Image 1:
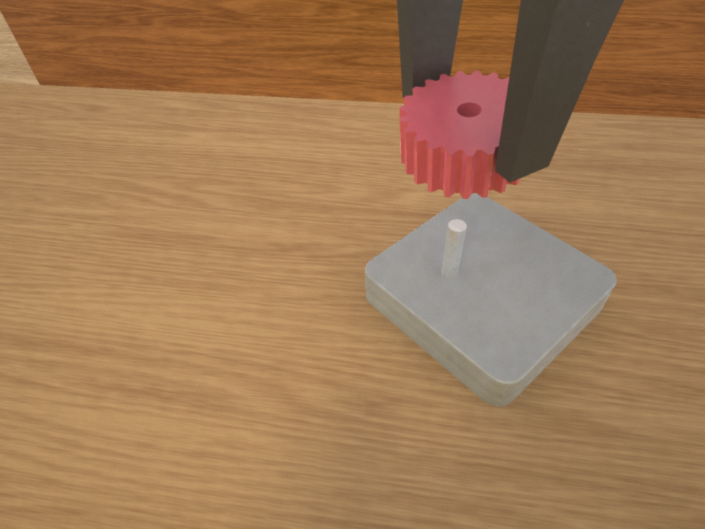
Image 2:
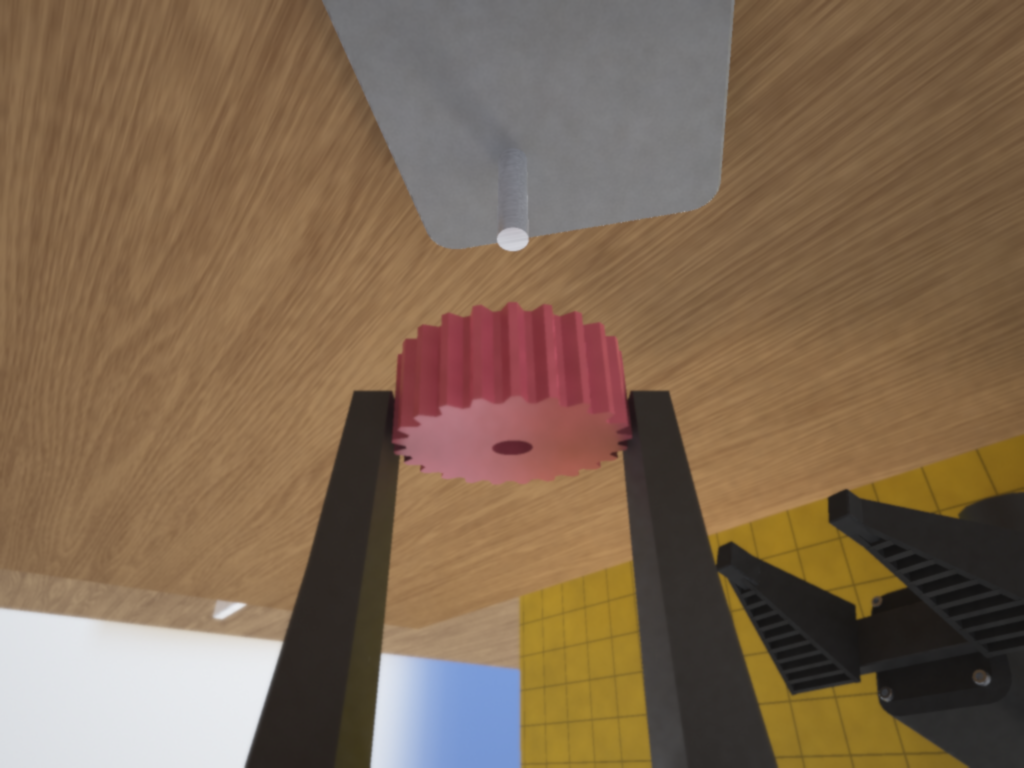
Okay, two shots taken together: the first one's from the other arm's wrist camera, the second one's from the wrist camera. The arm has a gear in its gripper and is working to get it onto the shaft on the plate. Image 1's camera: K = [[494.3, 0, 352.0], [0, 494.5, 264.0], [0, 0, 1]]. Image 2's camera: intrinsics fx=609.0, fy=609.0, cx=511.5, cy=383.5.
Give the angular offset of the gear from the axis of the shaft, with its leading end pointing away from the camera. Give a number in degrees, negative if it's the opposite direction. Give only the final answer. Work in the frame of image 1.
+5
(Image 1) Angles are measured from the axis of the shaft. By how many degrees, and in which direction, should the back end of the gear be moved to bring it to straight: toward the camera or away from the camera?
5°, away from the camera
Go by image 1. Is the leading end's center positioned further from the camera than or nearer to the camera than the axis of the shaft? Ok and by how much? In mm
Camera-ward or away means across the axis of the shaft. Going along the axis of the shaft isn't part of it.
1 mm nearer
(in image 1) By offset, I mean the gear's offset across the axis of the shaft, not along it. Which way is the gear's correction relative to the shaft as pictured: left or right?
Right
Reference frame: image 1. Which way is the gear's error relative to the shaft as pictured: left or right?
Left
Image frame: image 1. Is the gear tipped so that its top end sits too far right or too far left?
left
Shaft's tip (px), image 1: [457, 225]
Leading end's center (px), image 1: [465, 153]
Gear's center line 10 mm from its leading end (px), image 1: [467, 130]
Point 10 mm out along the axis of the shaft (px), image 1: [460, 207]
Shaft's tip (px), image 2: [512, 239]
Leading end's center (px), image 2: [509, 365]
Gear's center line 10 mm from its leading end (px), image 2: [511, 409]
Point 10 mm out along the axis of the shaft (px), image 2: [512, 270]
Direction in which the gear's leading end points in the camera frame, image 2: [-0.03, -0.89, 0.45]
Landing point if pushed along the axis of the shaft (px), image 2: [510, 244]
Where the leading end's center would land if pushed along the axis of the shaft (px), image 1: [453, 225]
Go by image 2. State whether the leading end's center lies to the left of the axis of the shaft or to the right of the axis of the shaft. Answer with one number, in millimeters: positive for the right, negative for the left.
-1
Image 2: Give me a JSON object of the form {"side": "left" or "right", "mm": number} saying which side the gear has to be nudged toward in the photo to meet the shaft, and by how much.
{"side": "right", "mm": 1}
